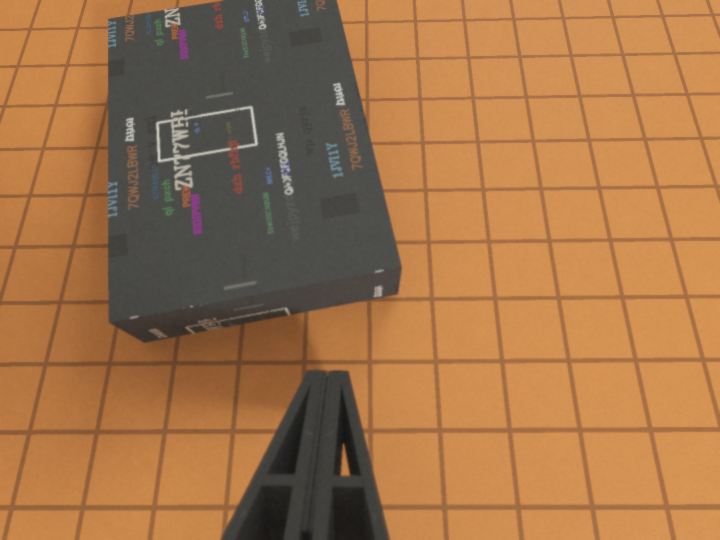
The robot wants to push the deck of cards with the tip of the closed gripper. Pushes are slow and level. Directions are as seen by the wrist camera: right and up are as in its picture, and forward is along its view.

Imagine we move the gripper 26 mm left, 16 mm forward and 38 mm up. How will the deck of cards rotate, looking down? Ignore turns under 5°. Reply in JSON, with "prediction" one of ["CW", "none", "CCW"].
{"prediction": "CW"}

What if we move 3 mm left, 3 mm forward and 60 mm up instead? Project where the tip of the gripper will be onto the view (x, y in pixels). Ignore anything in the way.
(317, 140)
